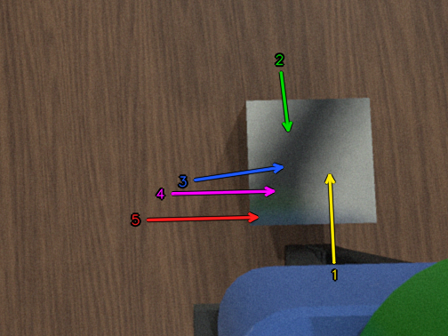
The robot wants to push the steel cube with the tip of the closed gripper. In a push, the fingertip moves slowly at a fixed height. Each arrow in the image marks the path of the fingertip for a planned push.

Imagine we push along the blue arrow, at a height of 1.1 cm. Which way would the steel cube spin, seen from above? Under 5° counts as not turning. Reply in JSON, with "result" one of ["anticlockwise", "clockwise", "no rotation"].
{"result": "no rotation"}
